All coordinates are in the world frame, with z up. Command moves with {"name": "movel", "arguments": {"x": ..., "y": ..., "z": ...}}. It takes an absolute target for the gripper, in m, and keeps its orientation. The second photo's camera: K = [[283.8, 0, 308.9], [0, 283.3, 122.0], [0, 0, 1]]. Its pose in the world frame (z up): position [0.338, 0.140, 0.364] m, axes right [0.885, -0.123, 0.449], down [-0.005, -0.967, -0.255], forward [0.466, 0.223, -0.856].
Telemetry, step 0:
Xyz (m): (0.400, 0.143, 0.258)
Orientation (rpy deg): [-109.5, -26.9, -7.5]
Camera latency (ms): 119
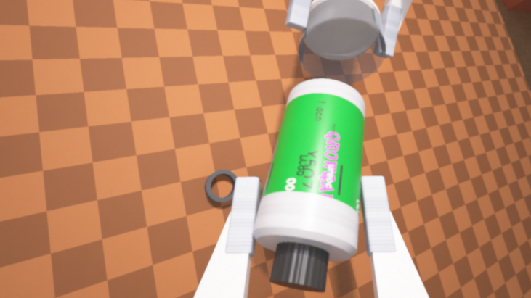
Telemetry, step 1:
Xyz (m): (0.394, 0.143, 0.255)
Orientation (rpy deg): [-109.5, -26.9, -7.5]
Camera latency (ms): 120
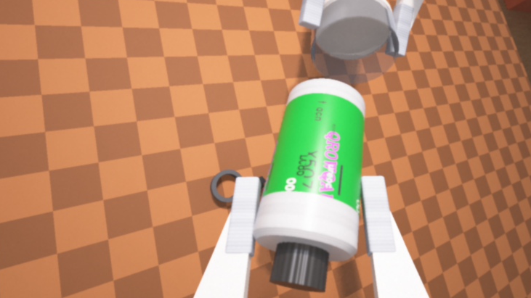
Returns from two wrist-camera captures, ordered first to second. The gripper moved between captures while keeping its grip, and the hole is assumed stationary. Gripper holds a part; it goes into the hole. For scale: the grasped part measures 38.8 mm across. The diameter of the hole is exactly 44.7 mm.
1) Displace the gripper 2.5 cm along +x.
{"name": "movel", "arguments": {"x": 0.419, "y": 0.143, "z": 0.255}}
